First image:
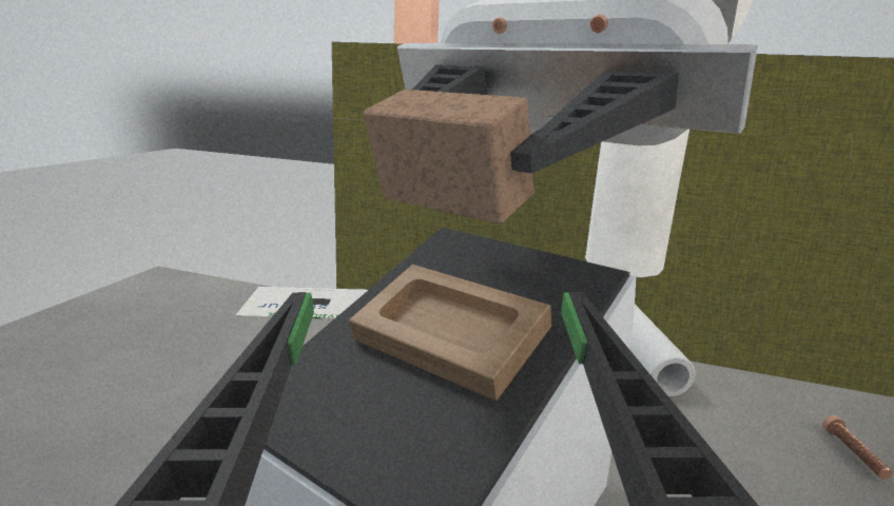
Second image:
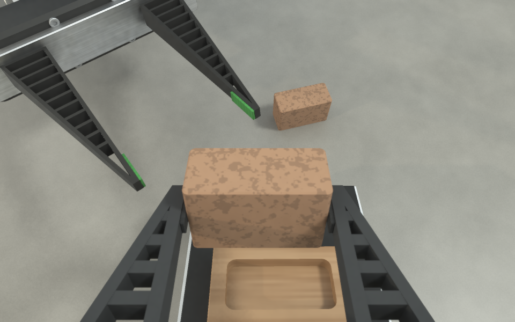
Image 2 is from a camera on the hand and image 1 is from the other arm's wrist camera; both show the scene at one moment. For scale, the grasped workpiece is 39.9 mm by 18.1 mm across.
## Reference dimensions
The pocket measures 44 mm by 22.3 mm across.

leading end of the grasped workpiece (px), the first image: (456, 195)
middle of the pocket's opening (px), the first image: (446, 312)
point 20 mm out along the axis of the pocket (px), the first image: (436, 262)
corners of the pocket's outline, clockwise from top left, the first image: (374, 313), (415, 277), (522, 310), (485, 356)
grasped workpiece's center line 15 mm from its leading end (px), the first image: (447, 144)
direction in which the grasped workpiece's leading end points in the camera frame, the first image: [0.15, 0.82, 0.55]
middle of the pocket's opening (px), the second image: (279, 282)
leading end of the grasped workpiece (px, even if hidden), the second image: (257, 224)
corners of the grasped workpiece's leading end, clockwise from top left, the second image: (200, 204), (314, 204), (320, 247), (194, 247)
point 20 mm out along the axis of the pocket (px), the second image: (282, 255)
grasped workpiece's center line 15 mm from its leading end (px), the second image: (257, 194)
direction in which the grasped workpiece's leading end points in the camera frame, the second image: [0.00, 0.72, 0.69]
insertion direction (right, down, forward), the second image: [0.00, 0.72, 0.69]
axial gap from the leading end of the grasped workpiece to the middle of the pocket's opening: 43 mm
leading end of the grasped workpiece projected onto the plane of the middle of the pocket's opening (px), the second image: (257, 289)
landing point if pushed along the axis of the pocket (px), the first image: (475, 314)

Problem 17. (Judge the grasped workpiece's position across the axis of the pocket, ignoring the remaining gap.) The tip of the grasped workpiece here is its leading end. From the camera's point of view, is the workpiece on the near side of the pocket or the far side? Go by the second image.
The near side.

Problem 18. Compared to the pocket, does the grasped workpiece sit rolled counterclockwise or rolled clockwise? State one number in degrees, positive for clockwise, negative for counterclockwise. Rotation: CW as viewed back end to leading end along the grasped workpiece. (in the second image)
0

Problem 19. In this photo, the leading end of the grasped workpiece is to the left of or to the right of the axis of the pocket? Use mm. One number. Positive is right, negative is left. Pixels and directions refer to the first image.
9

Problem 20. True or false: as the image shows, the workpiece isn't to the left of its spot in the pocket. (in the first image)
True
